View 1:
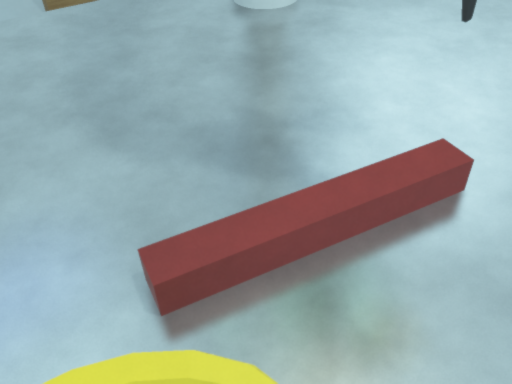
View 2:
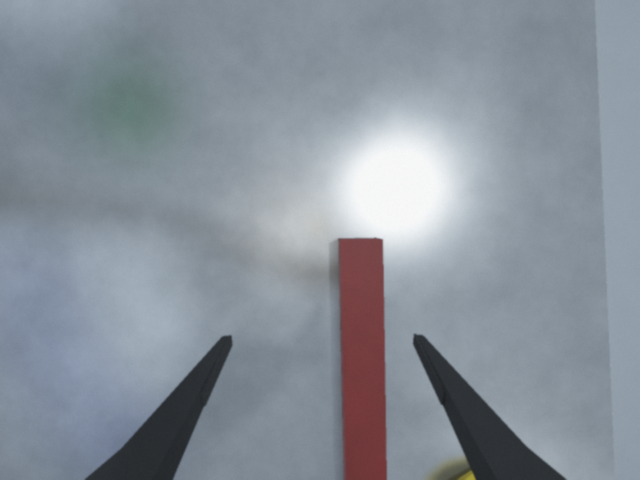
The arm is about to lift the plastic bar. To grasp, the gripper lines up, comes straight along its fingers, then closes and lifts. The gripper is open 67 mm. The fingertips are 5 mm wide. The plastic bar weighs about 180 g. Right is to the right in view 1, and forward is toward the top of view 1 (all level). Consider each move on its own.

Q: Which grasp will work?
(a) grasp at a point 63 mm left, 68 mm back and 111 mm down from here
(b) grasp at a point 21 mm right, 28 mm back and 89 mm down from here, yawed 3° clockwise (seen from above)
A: (a)

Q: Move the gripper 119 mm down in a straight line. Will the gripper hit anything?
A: Yes.

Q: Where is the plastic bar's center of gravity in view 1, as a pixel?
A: [319, 216]

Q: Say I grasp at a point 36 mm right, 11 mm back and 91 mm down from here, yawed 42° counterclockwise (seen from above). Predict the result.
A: The fingers miss it, and close on air.

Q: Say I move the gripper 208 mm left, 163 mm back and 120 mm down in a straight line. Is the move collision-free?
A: No.

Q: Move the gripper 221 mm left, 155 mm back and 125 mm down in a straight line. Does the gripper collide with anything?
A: Yes

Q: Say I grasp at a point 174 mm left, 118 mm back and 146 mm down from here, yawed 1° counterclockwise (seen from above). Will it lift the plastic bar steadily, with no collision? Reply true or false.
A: false

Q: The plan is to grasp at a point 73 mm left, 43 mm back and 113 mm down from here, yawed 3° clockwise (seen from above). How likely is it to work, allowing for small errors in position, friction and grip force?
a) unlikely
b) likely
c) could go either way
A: a
